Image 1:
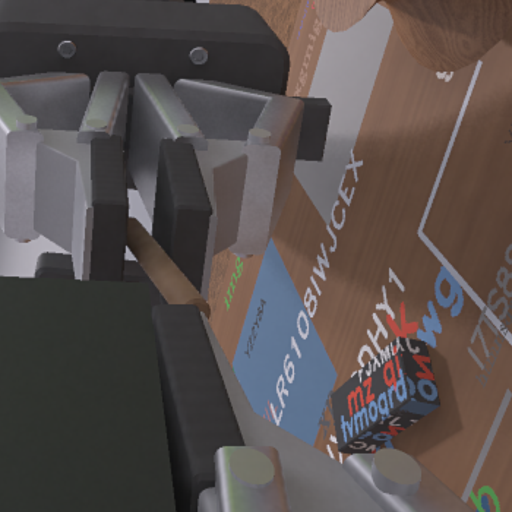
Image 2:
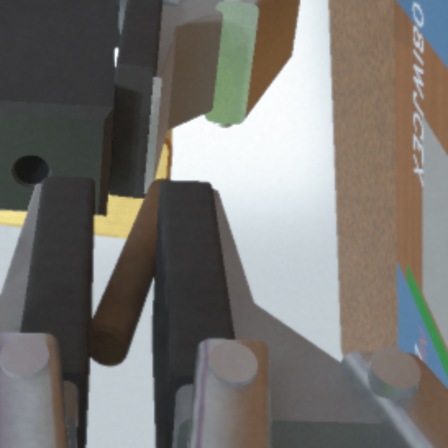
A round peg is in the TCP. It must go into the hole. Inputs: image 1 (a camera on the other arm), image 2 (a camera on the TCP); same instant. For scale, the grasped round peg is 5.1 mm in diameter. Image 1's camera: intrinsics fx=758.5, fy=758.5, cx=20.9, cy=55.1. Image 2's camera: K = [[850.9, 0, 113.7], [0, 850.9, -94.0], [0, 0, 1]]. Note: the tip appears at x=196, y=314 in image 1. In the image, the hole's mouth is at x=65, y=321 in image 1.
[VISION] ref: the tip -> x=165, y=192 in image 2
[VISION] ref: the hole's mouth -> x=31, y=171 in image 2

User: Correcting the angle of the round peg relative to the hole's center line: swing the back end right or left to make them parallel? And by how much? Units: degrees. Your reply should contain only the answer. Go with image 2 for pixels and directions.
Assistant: Right, 14 degrees
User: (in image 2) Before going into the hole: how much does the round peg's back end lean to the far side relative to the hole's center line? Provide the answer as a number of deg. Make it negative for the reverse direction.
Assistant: -10
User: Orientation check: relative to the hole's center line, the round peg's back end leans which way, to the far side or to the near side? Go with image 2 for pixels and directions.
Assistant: Near side
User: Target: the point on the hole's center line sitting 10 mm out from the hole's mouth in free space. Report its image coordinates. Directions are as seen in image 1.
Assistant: x=67, y=283
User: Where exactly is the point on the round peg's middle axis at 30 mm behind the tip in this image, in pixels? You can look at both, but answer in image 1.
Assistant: x=138, y=240
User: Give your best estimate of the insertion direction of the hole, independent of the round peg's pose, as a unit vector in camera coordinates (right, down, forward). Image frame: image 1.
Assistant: [-0.08, 0.33, -0.94]
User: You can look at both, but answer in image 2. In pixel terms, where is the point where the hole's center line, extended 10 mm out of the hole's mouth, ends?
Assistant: x=24, y=214
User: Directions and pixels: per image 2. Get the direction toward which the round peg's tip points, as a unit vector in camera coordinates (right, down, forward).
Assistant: [0.24, -0.14, 0.96]
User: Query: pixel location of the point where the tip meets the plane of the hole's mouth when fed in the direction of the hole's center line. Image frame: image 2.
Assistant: x=164, y=177
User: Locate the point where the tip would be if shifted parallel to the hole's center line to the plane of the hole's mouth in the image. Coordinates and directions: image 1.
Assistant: x=199, y=329
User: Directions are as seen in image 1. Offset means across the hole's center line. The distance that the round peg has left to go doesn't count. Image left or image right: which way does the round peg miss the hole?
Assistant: Image right
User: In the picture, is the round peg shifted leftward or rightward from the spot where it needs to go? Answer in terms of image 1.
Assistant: It's shifted rightward.
